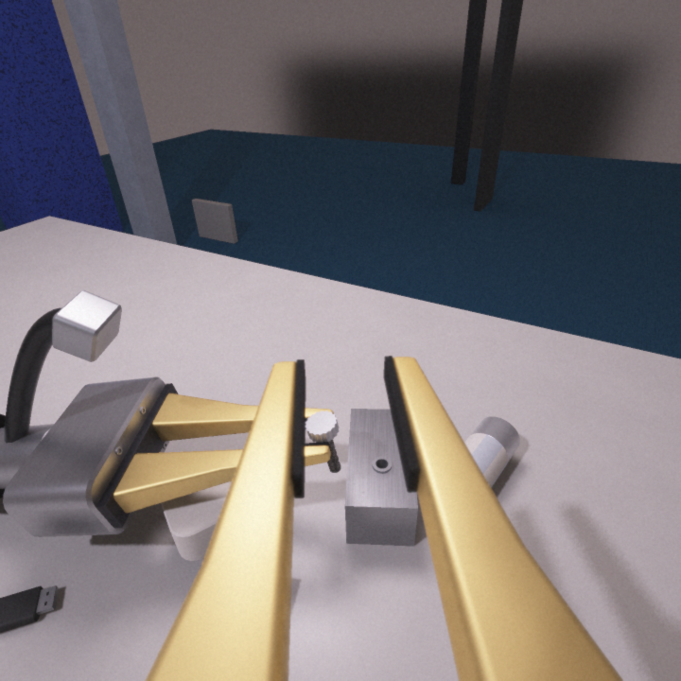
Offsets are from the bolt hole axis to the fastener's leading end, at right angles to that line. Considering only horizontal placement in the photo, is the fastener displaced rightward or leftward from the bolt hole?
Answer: It's displaced leftward.
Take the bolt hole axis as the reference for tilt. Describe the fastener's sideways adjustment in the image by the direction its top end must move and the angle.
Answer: Right, 9.3°
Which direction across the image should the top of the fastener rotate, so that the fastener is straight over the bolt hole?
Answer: Right
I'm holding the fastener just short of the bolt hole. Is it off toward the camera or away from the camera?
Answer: It's off toward the camera.
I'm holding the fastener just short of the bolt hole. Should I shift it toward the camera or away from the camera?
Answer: I should shift it away from the camera.
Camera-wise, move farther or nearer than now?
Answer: Farther
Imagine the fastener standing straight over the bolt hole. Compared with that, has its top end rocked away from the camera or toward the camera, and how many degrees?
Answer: Toward the camera, 2.4 degrees.
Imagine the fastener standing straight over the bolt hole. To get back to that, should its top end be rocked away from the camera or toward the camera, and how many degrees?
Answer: Away from the camera, 2.4 degrees.
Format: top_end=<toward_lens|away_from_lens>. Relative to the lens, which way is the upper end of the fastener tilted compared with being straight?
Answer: top_end=toward_lens
